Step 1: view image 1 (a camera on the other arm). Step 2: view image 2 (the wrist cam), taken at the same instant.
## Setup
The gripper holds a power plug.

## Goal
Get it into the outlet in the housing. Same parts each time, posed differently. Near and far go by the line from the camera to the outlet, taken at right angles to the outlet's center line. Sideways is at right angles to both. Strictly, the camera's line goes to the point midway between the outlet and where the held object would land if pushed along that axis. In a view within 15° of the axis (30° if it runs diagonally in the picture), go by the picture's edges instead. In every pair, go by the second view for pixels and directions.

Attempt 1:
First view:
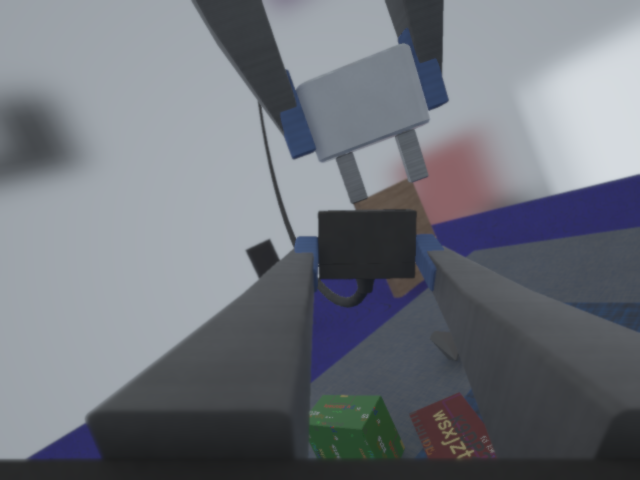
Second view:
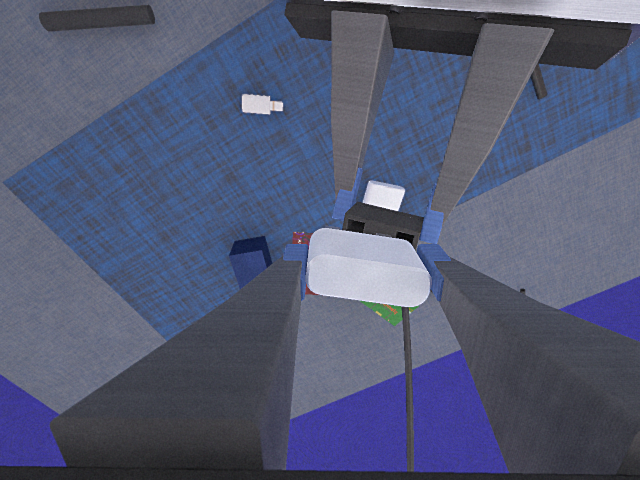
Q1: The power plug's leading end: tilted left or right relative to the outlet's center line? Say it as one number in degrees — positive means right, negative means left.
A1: -19

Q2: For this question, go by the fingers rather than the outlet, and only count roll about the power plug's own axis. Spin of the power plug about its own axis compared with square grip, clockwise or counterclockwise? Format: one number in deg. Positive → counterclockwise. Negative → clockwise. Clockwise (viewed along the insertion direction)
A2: -9

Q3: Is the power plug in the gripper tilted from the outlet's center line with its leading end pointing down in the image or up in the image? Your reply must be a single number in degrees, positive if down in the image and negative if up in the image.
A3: -1

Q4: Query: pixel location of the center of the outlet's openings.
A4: (379, 232)

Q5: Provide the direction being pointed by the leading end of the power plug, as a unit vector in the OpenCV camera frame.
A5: [0.02, -0.38, 0.93]

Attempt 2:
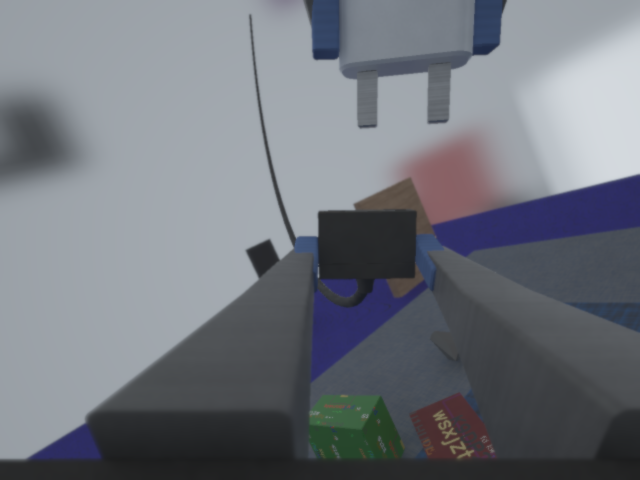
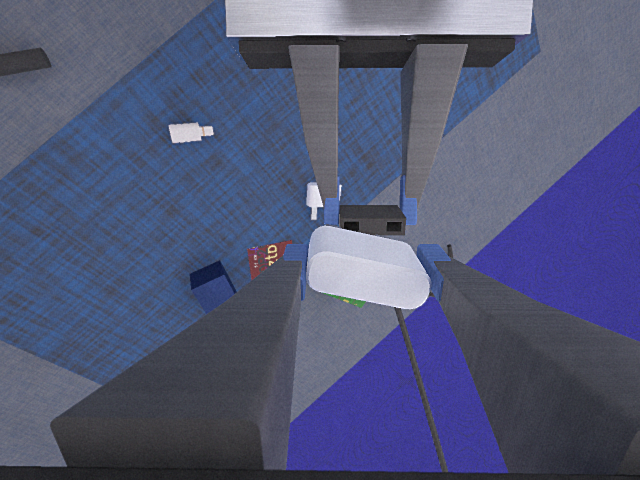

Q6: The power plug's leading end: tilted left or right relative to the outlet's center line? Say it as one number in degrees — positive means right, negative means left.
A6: 0

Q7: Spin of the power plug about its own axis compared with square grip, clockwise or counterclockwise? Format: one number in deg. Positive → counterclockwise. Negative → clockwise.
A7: -13

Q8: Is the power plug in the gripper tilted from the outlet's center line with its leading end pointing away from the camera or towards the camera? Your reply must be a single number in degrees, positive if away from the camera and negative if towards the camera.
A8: 0

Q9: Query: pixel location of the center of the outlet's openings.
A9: (372, 226)

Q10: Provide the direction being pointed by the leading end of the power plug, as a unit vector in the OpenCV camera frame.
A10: [0.01, -0.37, 0.93]

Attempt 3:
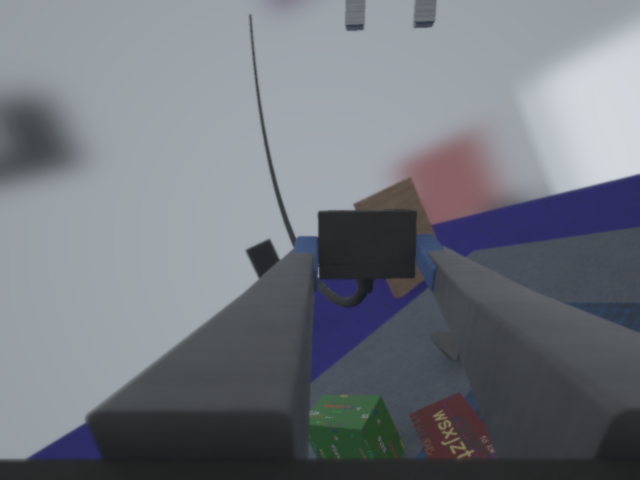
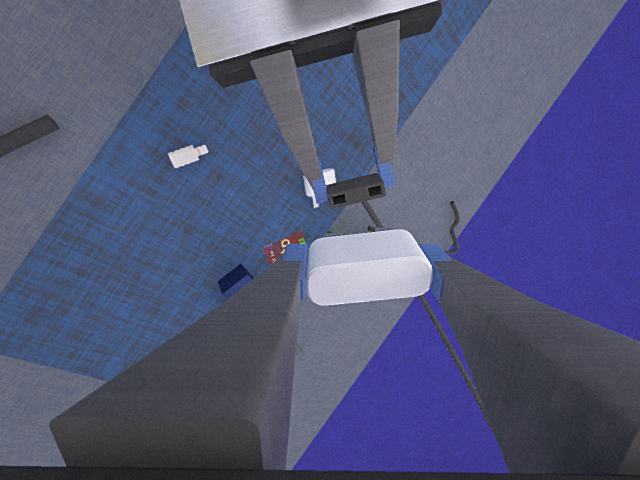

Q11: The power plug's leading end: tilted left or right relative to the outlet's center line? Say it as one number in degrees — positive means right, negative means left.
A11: 2

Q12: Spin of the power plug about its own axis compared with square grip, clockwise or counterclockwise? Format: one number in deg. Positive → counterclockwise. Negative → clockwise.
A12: 7

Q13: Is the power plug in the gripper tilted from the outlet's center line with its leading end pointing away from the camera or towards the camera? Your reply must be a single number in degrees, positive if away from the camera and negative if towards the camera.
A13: 2

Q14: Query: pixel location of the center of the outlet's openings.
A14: (357, 195)

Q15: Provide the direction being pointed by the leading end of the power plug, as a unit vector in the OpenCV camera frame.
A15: [0.02, -0.38, 0.93]
